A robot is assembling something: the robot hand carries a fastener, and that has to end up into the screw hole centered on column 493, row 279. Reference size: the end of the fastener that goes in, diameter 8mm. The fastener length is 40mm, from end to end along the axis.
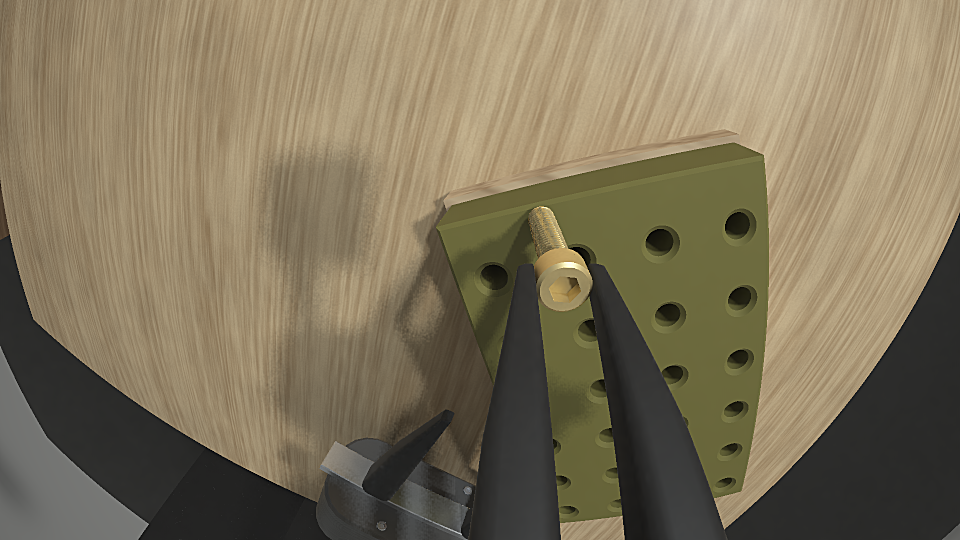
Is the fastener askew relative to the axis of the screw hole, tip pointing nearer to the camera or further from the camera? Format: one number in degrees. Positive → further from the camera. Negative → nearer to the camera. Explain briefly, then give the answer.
Tip at [541, 218]
30 mm back along its center line: [557, 267]
If it were straight, that would be at [538, 260]
The difference has a component of 4.1 px further from the camera
At about 3.98 px/mm, that's 4.1 / 3.98 = 1.0 mm
Its tail end leans asin(1.0 / 30) = 2° that way, so its tip points nearer to the camera
=> -2
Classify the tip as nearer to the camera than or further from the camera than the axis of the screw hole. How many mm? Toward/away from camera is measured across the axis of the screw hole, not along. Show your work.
Tip at [541, 218], screw hole at [493, 279]
Gap along the axis ≈ 1.6 mm
Pushed straight in, it lands at [541, 216]
Its miss has a component of 71.2 px nearer to the camera
Scale that way ≈ 2.99 px/mm
Offset = 71.2 / 2.99 = 23.8 mm
=> 23.8 mm nearer
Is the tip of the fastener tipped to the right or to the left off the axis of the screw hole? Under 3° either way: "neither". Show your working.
Tip at [541, 218]
30 mm back along its center line: [557, 267]
If it were straight, that would be at [538, 260]
The difference has a component of 20.7 px to the right
At about 4.34 px/mm, that's 20.7 / 4.34 = 4.8 mm
Its tail end leans asin(4.8 / 30) = 9° that way, so its tip points to the left
=> left
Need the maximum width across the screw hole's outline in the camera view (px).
29
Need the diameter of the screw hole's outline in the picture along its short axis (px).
25
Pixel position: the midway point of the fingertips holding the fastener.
[560, 270]
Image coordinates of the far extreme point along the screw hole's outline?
[491, 292]
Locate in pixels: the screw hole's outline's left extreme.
[479, 277]
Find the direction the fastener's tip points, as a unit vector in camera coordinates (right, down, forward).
[0.00, -0.48, 0.87]
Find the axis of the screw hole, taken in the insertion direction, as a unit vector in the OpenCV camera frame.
[0.15, -0.43, 0.89]
